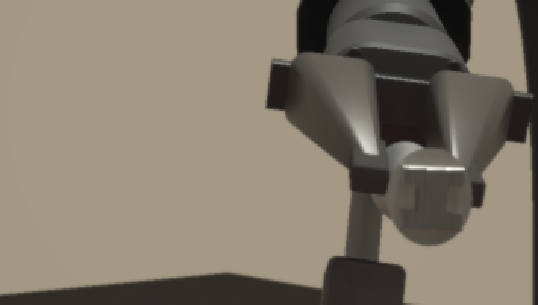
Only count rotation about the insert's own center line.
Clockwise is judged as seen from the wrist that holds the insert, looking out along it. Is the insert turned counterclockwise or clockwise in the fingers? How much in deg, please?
clockwise, 5 degrees
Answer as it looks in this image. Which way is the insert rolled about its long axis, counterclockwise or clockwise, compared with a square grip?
counterclockwise
